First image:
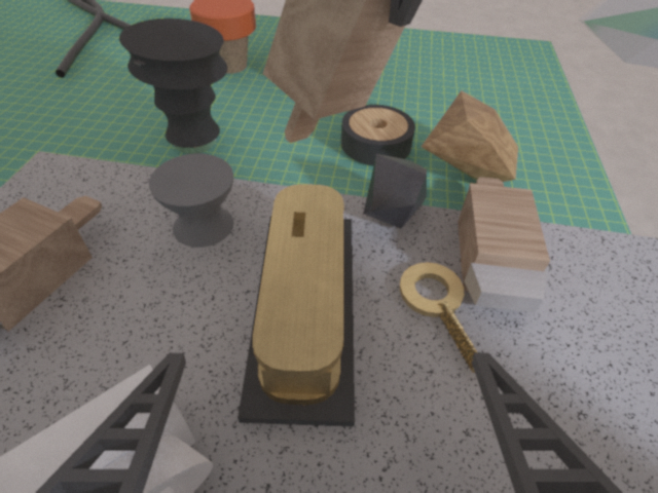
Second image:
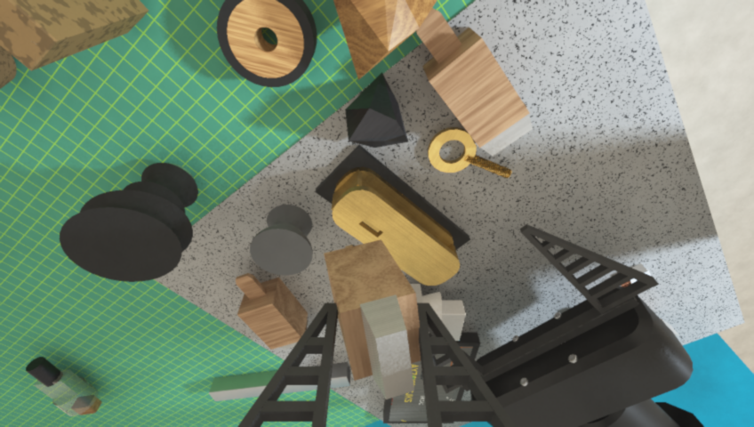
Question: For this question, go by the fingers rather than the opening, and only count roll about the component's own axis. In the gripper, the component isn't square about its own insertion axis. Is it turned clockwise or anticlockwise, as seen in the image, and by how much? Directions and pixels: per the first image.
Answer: anticlockwise, 8.1°
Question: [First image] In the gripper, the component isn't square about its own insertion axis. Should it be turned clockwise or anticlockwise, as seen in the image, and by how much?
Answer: clockwise, 8.1°
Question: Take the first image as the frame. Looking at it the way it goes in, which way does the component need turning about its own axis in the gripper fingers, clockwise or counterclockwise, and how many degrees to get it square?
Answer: 8.1° clockwise
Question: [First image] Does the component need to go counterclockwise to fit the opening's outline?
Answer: Yes
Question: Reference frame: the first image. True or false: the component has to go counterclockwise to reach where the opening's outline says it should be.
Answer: True.
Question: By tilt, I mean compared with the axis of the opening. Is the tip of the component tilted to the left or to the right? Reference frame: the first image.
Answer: The tip is tilted to the left.
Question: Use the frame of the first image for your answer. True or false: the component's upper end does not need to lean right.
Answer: true
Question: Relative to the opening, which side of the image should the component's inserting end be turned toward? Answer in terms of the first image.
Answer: Right
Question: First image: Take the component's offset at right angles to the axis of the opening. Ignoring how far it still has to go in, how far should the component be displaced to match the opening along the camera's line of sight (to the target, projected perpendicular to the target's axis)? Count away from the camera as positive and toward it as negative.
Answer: -14 mm
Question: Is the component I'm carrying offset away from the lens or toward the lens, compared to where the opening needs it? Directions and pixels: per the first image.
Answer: It's offset away from the lens.
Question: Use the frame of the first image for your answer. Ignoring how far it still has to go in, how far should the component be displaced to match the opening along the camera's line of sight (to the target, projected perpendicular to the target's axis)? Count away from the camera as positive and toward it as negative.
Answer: -14 mm
